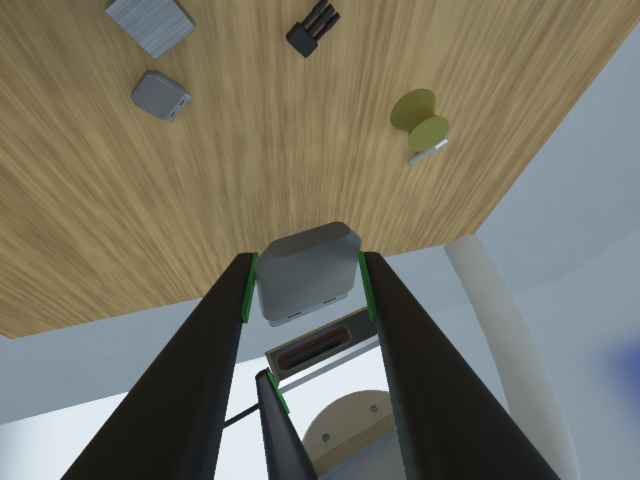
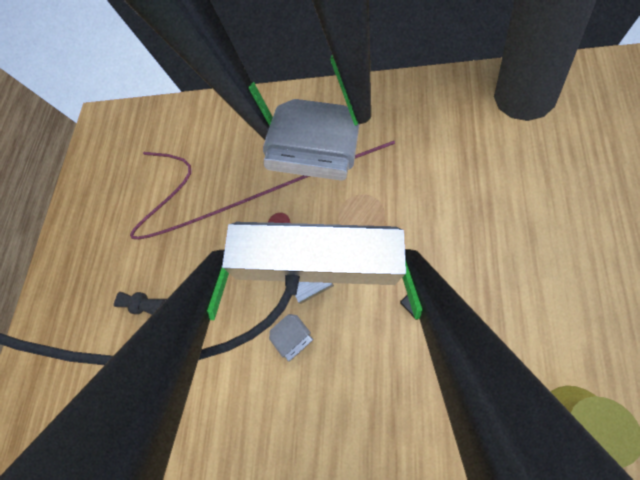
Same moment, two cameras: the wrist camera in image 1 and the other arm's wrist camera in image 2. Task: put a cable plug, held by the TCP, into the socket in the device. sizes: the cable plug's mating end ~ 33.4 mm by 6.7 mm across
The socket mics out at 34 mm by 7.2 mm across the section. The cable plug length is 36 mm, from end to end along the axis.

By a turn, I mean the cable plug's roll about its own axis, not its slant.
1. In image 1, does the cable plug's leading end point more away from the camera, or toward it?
away

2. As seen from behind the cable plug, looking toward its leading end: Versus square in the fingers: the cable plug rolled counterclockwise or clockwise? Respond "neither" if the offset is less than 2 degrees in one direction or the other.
counterclockwise

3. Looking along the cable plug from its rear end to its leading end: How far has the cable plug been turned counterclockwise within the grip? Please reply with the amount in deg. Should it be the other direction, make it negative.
26.0

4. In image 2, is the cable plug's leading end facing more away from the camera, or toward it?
toward
